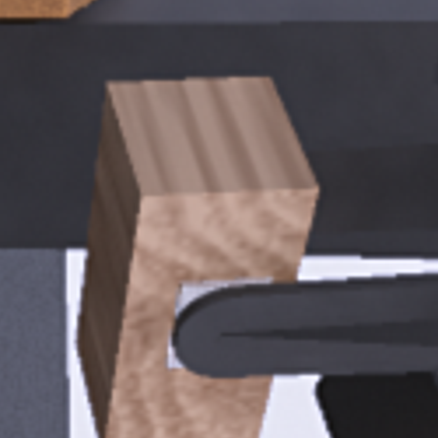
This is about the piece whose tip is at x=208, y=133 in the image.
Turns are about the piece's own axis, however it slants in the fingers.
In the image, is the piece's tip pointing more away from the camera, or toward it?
Toward
